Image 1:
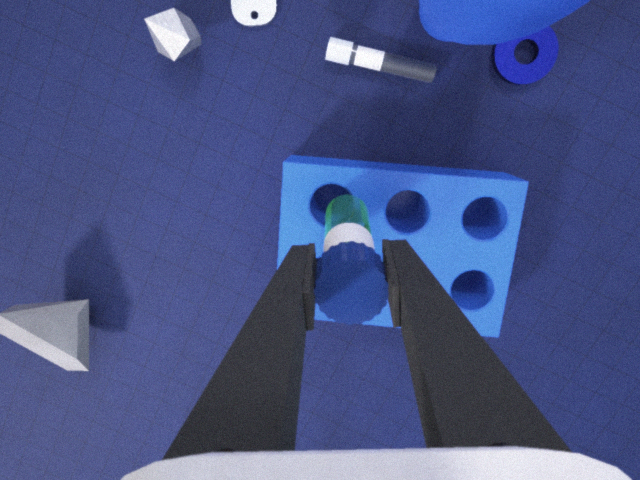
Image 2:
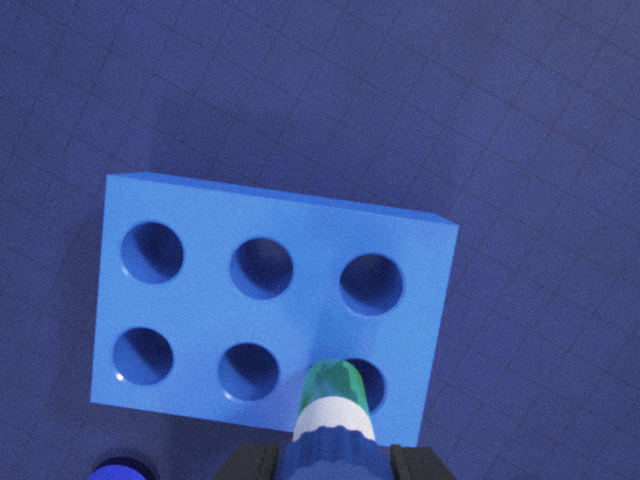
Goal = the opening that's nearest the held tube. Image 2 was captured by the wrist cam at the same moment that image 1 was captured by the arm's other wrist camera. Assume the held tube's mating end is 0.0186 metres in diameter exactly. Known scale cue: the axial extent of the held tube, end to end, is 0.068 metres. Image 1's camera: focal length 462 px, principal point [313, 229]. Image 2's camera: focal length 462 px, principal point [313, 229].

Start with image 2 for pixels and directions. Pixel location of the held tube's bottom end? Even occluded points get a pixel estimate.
[333, 387]
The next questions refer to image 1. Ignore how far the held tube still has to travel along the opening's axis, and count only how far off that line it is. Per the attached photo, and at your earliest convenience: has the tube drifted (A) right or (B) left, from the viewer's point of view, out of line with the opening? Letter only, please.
A
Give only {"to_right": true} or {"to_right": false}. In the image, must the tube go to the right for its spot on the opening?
{"to_right": false}
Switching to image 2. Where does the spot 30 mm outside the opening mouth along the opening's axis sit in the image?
[360, 447]
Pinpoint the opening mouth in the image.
[354, 389]
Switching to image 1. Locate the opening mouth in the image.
[331, 205]
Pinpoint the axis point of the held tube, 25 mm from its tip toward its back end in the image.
[348, 236]
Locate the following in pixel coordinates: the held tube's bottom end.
[346, 213]
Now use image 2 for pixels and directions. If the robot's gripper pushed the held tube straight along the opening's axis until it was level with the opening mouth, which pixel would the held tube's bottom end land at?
[333, 380]
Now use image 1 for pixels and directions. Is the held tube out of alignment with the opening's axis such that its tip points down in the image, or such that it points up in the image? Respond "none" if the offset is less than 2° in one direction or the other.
up
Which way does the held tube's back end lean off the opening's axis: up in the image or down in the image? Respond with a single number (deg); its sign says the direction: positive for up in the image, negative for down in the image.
-9
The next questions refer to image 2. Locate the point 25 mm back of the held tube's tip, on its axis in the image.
[333, 421]
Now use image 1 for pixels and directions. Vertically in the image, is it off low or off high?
Low
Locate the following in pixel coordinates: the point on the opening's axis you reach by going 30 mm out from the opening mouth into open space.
[329, 220]
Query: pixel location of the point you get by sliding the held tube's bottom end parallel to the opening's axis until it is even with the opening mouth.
[346, 211]
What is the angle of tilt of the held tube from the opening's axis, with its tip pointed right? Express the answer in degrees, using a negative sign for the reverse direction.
-1
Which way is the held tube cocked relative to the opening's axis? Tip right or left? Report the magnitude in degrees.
1° left
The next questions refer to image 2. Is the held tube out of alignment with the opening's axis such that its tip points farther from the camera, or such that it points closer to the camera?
farther
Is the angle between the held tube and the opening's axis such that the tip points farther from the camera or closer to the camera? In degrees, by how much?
9° farther
